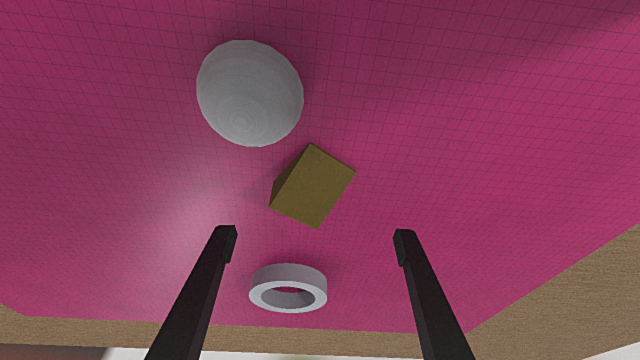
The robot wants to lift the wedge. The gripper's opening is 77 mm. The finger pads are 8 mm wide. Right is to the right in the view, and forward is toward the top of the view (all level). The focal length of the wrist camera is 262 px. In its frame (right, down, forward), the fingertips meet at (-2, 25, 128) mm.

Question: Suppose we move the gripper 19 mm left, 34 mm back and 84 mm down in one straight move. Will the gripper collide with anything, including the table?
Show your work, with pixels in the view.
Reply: Path of the gripper's tip: (315, 231) to (294, 169)
Height above the table: 98 mm to 13 mm
Nothing is in the way.
Answer: No

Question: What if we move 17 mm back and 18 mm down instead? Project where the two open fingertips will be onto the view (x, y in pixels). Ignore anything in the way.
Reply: (250, 220) and (382, 223)

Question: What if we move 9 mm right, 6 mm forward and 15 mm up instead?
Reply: (245, 250) and (423, 253)

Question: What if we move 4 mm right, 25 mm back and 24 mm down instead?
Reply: (261, 220) and (385, 223)

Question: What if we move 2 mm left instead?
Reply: (232, 229) and (389, 232)

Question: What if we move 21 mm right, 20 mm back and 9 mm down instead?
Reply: (285, 237) and (421, 240)

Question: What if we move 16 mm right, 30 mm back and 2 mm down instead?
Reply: (276, 257) and (410, 260)

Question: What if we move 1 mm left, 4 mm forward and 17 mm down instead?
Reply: (241, 197) and (387, 201)
